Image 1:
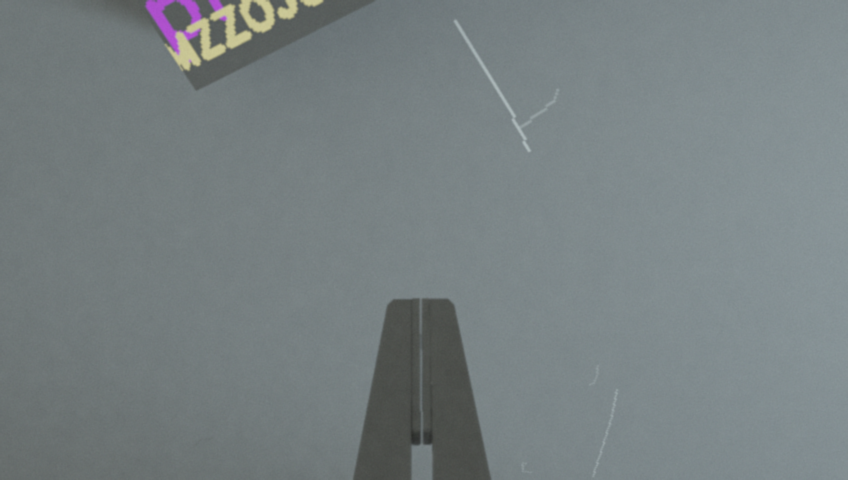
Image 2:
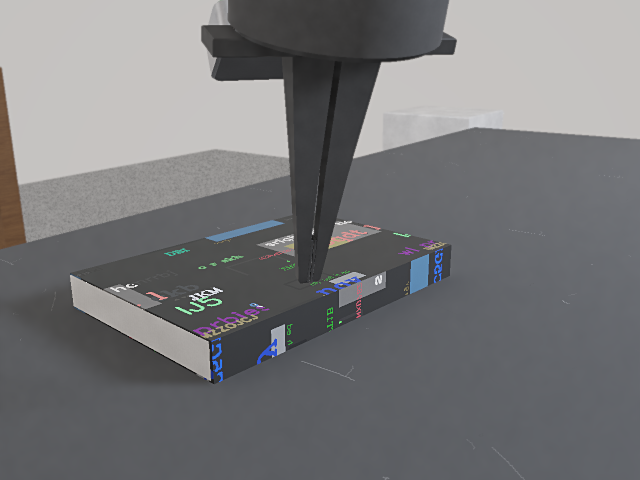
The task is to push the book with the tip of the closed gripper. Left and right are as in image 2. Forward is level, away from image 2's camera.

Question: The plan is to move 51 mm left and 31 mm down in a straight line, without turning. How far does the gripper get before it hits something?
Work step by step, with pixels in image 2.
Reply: Path of the gripper's tip: (307, 280) to (193, 345)
Height above the table: 53 mm to 23 mm
Nothing is in the way.
Answer: All the way
